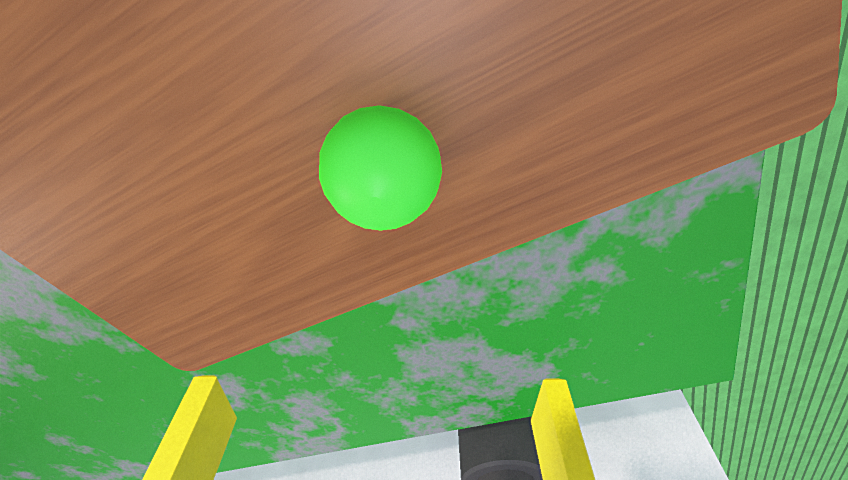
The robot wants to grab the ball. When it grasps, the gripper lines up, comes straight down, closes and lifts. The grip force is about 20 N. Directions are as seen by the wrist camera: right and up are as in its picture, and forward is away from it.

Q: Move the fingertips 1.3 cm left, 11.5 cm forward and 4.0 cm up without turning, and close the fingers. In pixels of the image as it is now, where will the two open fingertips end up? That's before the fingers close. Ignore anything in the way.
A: [306, 236] and [452, 237]

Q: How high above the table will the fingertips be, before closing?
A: 3.6 cm

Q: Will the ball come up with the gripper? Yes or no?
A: No

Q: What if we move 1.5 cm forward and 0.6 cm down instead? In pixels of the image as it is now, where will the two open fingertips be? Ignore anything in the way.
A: [253, 394] and [521, 396]

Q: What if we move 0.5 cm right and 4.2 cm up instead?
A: [251, 224] and [557, 226]
